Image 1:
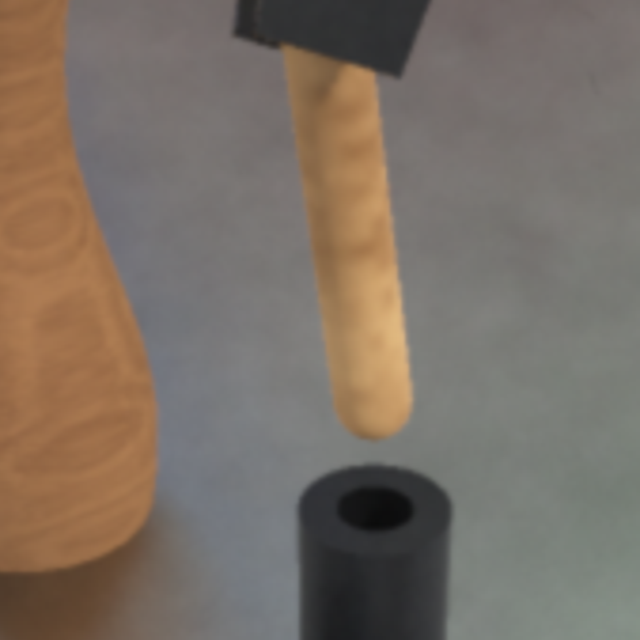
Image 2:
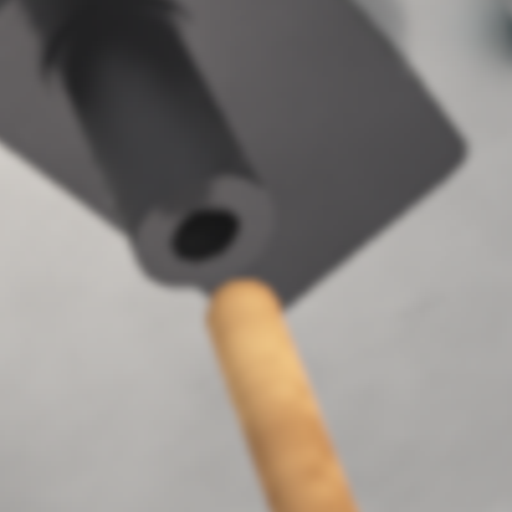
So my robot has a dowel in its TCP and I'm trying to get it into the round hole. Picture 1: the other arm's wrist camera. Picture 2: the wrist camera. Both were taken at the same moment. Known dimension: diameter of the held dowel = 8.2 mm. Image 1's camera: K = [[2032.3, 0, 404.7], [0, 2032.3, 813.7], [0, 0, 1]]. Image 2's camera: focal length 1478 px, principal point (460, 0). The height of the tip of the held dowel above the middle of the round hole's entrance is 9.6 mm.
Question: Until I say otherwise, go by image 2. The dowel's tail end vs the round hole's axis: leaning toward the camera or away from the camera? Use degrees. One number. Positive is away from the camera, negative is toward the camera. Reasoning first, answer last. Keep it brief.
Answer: If it were straight, the dowel would be seen about 48° from end-on
It's seen about 55° from end-on
Its tail end leans 55 - 48 = 7° away from the camera, so its tip points toward the camera
=> 7
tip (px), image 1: (377, 434)
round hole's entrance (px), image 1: (375, 508)
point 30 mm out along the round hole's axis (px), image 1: (380, 258)
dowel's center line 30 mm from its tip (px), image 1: (342, 163)
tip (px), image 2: (232, 290)
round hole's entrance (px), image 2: (205, 234)
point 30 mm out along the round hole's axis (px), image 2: (296, 425)
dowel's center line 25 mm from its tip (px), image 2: (302, 481)
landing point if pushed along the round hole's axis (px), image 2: (205, 234)
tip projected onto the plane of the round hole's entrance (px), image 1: (375, 508)
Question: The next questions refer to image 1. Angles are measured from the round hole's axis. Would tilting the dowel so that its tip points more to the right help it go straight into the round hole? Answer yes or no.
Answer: no
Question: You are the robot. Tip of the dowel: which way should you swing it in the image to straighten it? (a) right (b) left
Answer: b
